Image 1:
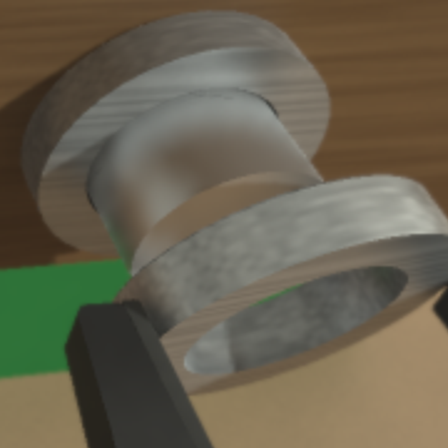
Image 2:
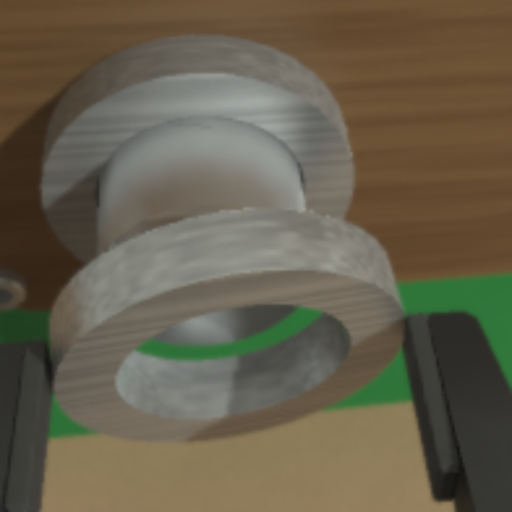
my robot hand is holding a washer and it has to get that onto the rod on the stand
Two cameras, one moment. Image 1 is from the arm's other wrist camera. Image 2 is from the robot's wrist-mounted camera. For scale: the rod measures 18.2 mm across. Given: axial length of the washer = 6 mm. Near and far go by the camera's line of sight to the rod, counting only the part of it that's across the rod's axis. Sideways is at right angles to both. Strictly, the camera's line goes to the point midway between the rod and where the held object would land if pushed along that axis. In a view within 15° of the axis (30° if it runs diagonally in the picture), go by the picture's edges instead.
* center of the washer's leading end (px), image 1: (259, 267)
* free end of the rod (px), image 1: (232, 242)
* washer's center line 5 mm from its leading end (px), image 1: (290, 319)
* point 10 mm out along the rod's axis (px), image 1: (290, 337)
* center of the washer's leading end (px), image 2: (225, 305)
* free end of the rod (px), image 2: (207, 279)
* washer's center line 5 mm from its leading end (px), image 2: (235, 360)
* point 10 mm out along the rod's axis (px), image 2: (213, 379)
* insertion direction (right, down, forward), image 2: [-0.15, -0.68, 0.71]
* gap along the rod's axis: 2.7 mm
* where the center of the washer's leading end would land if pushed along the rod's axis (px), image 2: (223, 280)
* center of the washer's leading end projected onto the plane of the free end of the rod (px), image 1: (245, 243)

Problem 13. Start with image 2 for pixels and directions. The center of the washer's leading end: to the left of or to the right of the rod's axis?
right

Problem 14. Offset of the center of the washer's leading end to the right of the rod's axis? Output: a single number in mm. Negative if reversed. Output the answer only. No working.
1.4

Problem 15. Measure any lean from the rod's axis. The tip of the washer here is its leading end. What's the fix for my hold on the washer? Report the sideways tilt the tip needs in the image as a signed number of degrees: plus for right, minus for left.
5°

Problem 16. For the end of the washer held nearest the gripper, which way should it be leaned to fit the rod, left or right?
left

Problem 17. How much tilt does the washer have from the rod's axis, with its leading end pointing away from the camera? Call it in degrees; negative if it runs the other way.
-9
